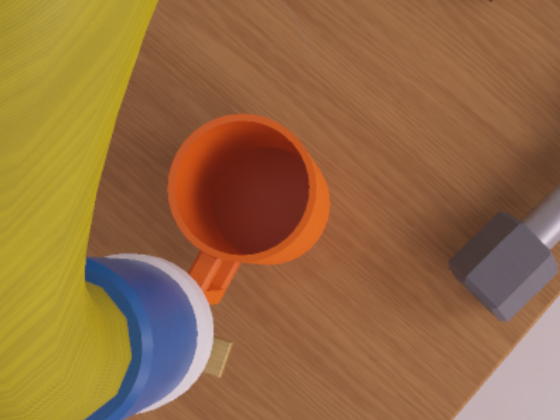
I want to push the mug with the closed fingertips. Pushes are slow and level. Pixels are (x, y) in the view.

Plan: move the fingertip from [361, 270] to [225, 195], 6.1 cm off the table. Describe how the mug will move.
It slides along with almost no turn.
